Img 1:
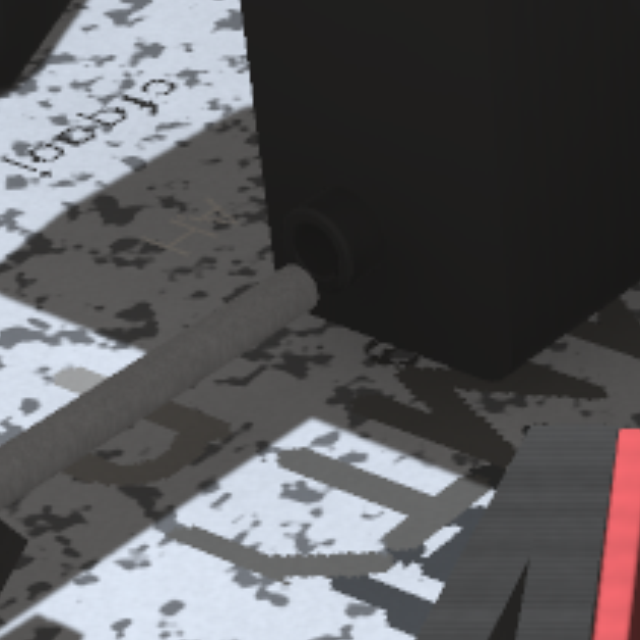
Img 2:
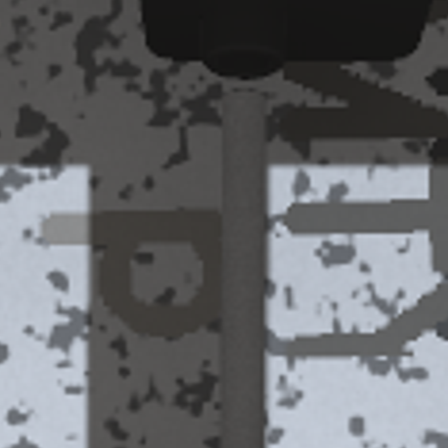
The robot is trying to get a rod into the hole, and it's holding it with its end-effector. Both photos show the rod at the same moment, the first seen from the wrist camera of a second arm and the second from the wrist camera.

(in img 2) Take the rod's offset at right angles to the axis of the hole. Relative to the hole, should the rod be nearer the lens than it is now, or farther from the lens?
Nearer

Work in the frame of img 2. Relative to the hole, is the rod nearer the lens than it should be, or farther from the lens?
Farther

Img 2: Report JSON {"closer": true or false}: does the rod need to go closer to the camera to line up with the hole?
{"closer": true}
